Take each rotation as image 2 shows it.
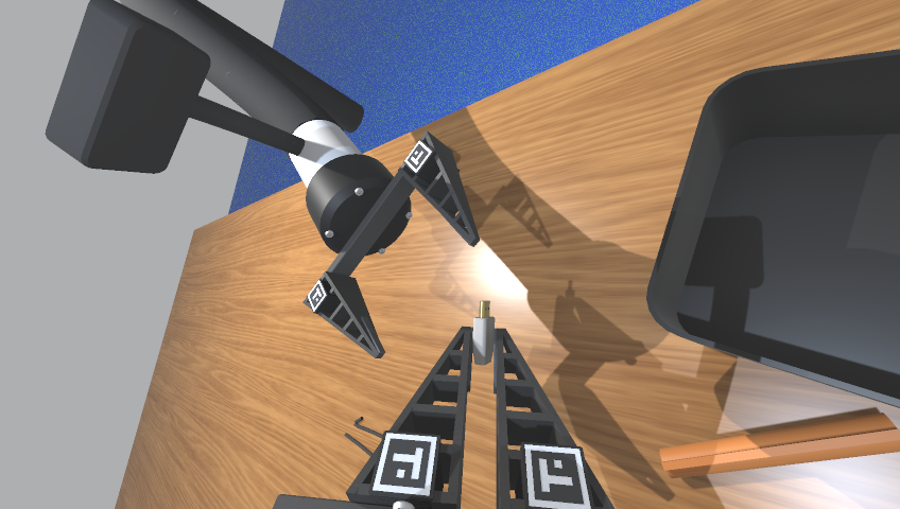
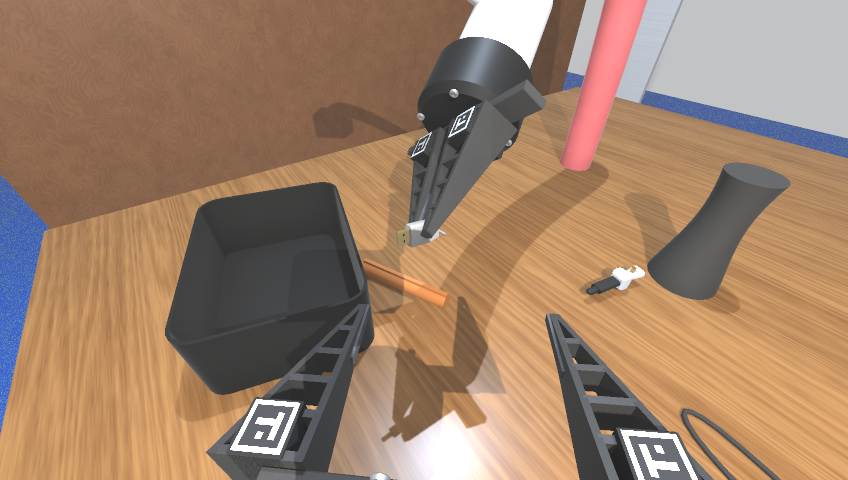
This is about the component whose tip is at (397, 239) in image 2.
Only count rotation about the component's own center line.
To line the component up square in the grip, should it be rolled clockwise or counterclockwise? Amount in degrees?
20° counterclockwise
